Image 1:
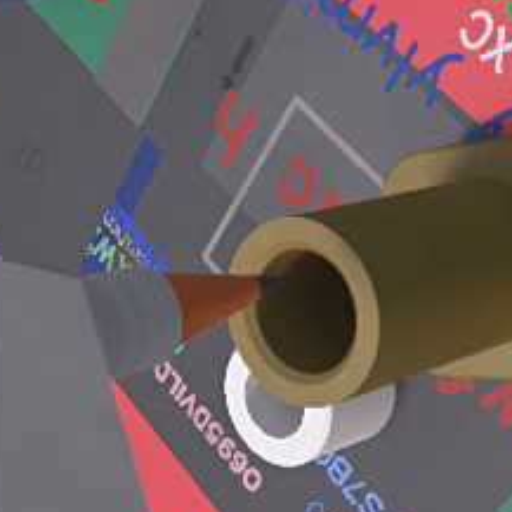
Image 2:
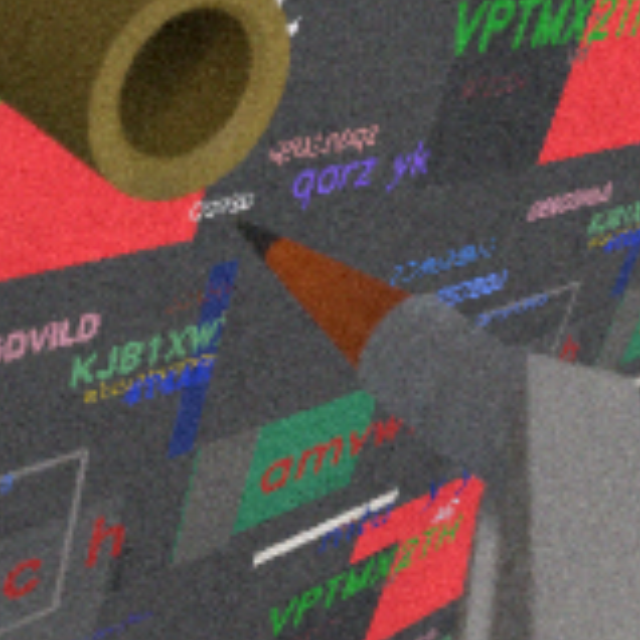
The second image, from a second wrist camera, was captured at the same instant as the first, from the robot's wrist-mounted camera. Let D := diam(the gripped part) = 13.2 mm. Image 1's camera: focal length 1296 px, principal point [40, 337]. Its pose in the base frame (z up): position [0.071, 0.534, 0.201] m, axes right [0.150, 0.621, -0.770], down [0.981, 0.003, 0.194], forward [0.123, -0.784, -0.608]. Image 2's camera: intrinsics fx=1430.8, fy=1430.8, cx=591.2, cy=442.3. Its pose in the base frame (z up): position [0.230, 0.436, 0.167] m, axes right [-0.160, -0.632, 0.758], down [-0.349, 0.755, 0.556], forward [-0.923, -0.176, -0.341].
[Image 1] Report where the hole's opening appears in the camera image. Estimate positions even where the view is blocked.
[298, 313]

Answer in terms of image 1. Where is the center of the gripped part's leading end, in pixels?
[281, 280]

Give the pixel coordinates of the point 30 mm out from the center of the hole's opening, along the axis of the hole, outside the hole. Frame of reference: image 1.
[156, 353]

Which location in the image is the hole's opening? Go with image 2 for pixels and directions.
[194, 90]

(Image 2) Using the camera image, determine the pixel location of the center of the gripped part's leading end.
[240, 224]

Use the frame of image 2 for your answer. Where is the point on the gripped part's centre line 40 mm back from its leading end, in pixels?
[490, 411]

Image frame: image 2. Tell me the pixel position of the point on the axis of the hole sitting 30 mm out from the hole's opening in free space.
[376, 219]

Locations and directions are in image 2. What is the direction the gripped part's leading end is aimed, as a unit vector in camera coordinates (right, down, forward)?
[-0.76, -0.56, 0.34]

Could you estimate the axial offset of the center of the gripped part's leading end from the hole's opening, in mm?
12.3 mm

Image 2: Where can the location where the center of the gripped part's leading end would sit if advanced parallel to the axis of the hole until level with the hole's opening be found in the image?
[171, 172]

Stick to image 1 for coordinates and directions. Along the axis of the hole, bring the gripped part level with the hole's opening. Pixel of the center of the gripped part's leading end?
[336, 266]

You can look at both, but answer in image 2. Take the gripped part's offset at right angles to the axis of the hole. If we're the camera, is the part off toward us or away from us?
away from us

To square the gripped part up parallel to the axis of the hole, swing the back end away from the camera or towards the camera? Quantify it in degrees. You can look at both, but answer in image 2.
0.0°

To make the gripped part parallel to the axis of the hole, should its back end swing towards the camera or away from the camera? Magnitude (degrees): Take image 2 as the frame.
0.0°

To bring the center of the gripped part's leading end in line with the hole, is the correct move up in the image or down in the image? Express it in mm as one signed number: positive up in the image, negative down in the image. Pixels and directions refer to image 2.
9.5

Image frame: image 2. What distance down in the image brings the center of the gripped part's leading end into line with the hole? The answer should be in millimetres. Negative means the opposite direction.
-9.5
